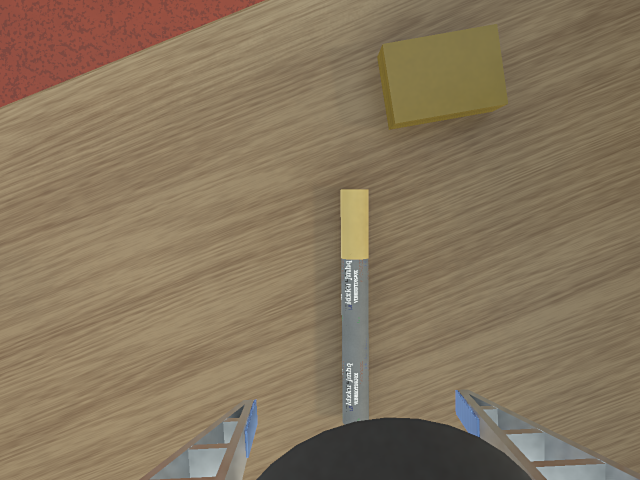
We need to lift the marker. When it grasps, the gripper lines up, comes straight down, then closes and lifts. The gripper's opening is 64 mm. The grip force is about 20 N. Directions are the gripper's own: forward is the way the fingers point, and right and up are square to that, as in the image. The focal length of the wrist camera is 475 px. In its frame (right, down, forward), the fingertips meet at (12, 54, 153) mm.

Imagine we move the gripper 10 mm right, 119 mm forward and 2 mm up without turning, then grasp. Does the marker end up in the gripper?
No.

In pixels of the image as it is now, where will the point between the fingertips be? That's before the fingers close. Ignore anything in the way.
(355, 312)

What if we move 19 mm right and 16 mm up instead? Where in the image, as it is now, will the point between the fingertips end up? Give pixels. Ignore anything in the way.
(414, 354)

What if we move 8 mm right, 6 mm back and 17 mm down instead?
(386, 464)
